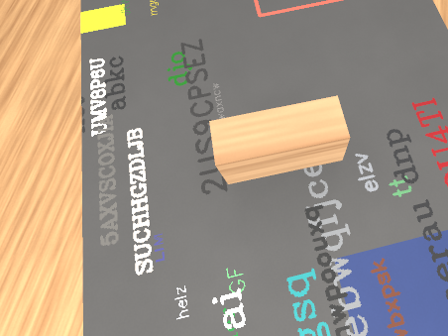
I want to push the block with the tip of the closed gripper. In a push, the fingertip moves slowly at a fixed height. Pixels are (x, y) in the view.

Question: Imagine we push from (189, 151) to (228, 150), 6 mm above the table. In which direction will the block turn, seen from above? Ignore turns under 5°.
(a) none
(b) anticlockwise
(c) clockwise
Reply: a
